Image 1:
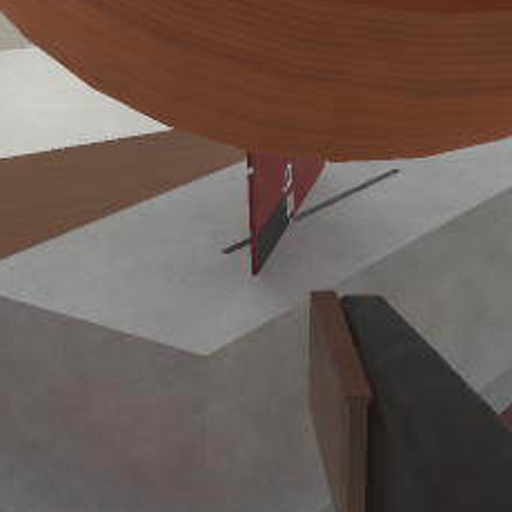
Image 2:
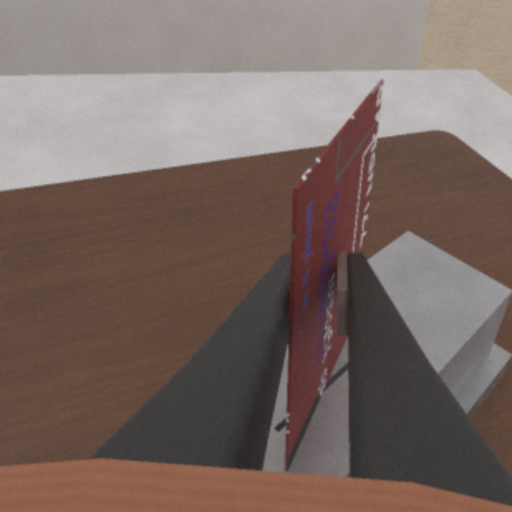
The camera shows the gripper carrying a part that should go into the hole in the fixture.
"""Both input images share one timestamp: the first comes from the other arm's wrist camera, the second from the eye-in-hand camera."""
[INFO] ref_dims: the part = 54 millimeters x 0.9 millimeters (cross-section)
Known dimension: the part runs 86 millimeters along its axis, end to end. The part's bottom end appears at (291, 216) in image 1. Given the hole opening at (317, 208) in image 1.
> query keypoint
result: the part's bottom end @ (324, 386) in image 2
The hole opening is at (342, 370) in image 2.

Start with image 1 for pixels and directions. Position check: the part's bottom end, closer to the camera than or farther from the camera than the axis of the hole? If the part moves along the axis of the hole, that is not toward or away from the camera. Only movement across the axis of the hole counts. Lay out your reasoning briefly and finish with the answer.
Image 1: lower end at (291, 216), hole at (317, 208)
Image 2: lower end at (324, 386), hole at (342, 370)
Let g be the gap along the axis, d the offset away from image 1's camera, and s the offset to the right in image 1
s ≈ -4.4 mm
In image 1 it looks -1.5 mm out along the axis: 0.95 g + 0.31 d = -1.5
In image 2 it looks -5.0 mm out along the axis: 0.63 g + 0.78 d = -5.0
Solving: g = 0.7 mm, d = -7.0 mm
Answer: Closer
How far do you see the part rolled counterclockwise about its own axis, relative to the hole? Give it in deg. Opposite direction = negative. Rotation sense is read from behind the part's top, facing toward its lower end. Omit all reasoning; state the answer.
22
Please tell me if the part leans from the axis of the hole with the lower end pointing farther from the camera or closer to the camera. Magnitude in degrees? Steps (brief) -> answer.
If it were straight, the part would be seen about 71° from end-on
It's seen about 70° from end-on
Its top leans 71 - 70 = 1° closer to the camera, so its lower end points farther from the camera
Answer: 1° farther
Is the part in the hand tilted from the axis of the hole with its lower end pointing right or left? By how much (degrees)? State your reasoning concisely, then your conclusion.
Lower end at (291, 216)
10 mm back along its center line: (289, 159)
If it were straight, that would be at (291, 159)
The difference has a component of 2.0 px left
At about 6.04 px/mm, that's 2.0 / 6.04 = 0.3 mm
Its top leans asin(0.3 / 10) = 2° that way, so its lower end points right
Answer: 2° right
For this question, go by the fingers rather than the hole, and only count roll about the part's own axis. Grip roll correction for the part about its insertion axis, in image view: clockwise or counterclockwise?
counterclockwise
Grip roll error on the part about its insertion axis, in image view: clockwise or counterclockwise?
clockwise
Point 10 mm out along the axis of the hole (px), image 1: (318, 152)
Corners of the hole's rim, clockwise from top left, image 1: (221, 250), (392, 169), (401, 171), (230, 253)
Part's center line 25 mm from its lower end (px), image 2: (329, 326)
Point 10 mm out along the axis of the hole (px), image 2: (346, 348)
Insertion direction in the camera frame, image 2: [-0.11, 0.85, 0.52]
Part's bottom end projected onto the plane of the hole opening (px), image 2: (324, 387)
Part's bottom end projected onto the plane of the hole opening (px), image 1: (291, 221)
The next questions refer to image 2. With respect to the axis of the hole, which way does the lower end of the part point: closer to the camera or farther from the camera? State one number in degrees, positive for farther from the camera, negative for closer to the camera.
1
